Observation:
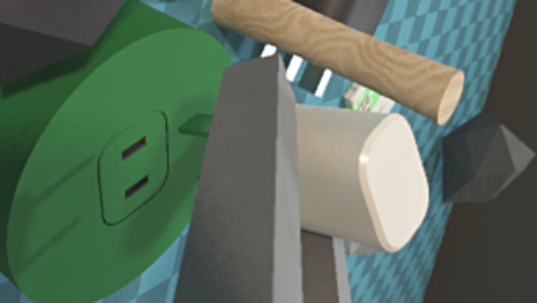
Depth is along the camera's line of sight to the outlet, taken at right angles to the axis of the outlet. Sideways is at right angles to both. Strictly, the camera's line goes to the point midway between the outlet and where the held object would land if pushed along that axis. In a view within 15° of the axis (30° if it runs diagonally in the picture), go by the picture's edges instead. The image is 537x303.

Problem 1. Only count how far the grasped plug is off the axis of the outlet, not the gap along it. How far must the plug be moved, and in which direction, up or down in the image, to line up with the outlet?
12 mm down
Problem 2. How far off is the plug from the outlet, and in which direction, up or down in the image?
12 mm up
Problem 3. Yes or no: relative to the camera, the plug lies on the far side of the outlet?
No
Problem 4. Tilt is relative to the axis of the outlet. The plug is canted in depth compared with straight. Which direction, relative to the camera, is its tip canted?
Away from the camera
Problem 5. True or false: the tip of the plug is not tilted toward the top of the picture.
True
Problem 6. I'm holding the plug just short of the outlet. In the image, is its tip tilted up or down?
Down
